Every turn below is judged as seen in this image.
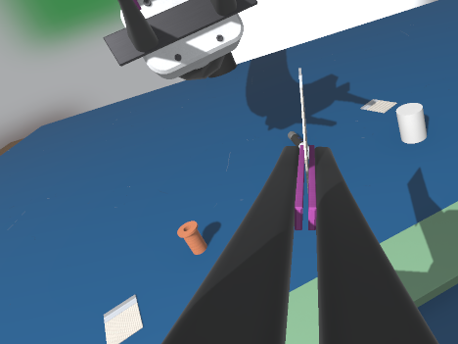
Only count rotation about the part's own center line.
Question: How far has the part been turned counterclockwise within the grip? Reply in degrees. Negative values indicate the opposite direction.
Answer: +5
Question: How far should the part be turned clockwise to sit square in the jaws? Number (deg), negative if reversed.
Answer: +5
